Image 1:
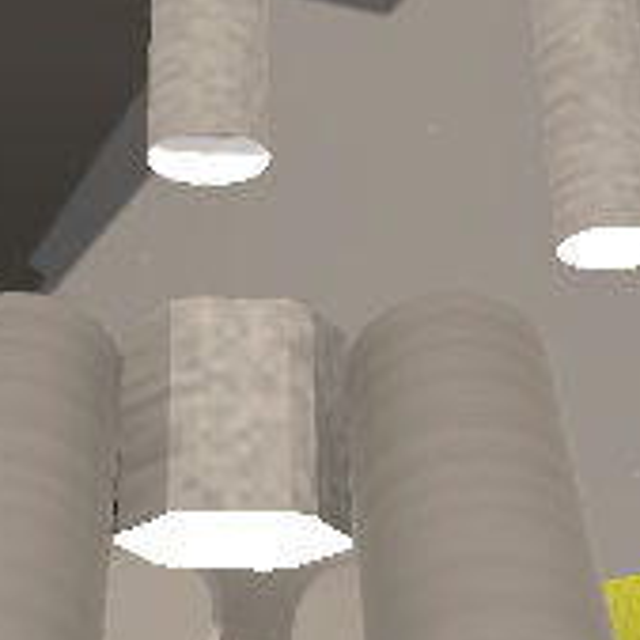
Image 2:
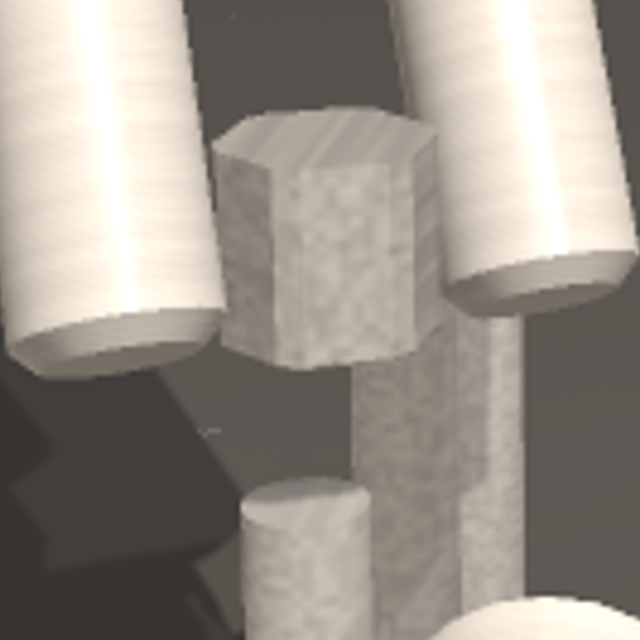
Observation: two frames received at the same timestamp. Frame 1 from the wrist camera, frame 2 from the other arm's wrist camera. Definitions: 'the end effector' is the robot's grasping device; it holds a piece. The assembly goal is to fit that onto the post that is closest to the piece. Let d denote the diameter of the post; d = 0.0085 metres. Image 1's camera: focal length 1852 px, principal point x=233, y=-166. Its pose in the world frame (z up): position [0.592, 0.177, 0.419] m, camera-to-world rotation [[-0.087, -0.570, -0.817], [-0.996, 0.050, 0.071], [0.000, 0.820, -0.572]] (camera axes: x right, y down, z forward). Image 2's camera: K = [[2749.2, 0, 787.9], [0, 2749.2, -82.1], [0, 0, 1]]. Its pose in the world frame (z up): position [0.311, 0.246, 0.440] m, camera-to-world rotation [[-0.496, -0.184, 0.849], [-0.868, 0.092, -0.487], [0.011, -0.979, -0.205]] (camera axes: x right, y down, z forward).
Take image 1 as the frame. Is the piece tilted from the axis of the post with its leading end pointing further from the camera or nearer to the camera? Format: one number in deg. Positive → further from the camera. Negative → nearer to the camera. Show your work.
If it were straight, the piece would be seen about 70° from end-on
It's seen about 70° from end-on
Its rear end leans 70 - 70 = 0°
=> 0

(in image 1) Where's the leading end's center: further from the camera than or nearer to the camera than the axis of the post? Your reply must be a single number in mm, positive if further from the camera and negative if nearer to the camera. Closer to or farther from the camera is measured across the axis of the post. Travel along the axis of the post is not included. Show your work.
Image 1: leading end at x=234, y=331, post at x=208, y=158
Image 2: leading end at x=330, y=331, post at x=305, y=502
Let g be the gap along the axis, d the offset away from image 1's camera, and s the offset to the right in image 1
s ≈ 1.8 mm
In image 1 it looks 11.1 mm out along the axis: 0.91 g + 0.42 d = 11.1
In image 2 it looks 10.9 mm out along the axis: 0.92 g - 0.39 d + 0.1 s = 10.9
Solving: g = 11.9 mm, d = 0.6 mm
=> 0.6

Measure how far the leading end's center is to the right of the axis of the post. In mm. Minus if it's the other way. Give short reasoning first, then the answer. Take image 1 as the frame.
Leading end at x=234, y=331, post at x=208, y=158
Gap along the axis ≈ 12.0 mm
Pushed straight on, it lands at x=234, y=162
Its miss has a component of 25.5 px to the right
Scale that way ≈ 14.48 px/mm
Offset = 25.5 / 14.48 = 1.8 mm
=> 1.8
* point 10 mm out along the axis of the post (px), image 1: x=207, y=298
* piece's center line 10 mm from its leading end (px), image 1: x=234, y=487
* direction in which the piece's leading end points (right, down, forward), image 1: [0.00, -0.82, 0.57]
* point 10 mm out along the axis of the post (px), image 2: x=301, y=360
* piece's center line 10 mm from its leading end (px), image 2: x=326, y=186
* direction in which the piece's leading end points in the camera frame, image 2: [-0.01, 0.98, 0.21]
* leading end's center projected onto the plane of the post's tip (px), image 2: x=334, y=502
